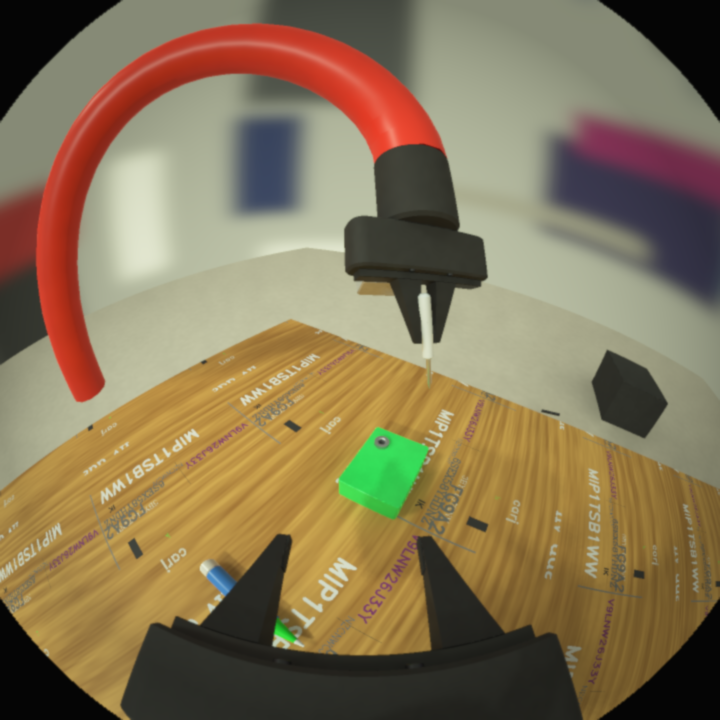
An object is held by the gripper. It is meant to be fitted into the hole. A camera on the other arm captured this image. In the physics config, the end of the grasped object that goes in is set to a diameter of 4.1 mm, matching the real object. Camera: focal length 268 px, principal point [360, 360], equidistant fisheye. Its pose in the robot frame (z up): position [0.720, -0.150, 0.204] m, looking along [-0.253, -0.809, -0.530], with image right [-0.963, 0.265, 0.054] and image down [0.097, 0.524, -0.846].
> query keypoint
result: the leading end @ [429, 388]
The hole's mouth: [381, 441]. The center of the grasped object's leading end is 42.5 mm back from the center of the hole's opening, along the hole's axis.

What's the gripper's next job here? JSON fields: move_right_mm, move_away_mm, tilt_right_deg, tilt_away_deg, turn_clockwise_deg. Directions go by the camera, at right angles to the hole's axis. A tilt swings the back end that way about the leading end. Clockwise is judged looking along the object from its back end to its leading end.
{"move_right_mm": -30.2, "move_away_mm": -32.6, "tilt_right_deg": 14, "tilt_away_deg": -6, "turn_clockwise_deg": 0}
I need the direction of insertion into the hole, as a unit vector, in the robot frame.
[0.00, 0.00, -1.00]
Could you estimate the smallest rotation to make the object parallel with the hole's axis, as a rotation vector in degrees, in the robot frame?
[-12, -8, 0]
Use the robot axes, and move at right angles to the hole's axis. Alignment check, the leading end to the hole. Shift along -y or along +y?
+y
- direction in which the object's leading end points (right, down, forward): [0.14, 0.92, 0.37]
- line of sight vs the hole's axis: 41°
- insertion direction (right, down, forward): [-0.05, 0.85, 0.53]
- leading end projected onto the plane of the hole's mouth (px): [420, 423]
